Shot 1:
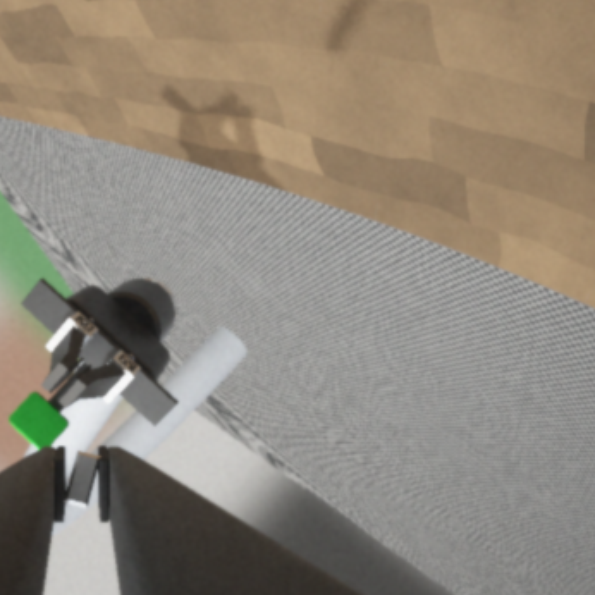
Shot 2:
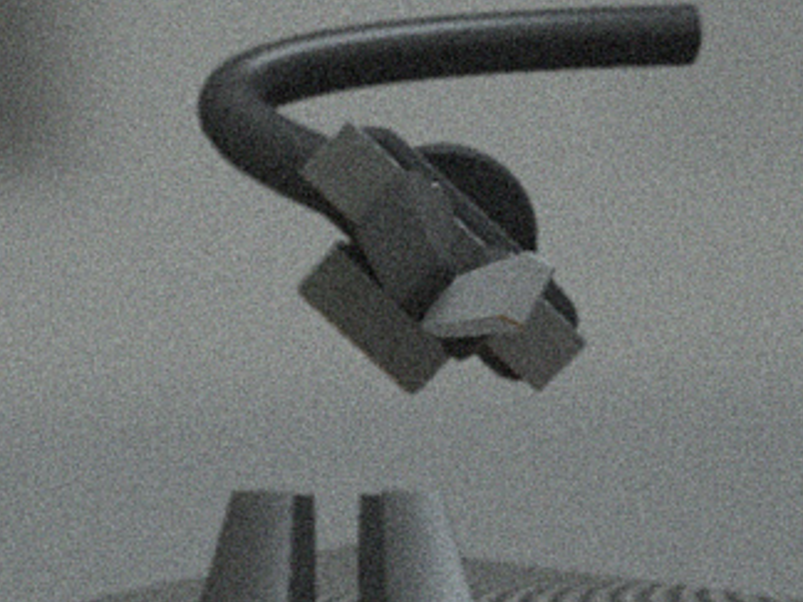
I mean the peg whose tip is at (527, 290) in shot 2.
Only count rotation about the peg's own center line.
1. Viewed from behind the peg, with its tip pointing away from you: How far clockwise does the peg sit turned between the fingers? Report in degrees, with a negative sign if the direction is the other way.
14.8
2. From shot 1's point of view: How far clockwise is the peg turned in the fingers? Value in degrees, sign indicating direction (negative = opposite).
14.8
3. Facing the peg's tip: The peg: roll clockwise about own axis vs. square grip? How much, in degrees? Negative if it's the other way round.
-14.8
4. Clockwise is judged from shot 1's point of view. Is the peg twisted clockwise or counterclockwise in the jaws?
Clockwise
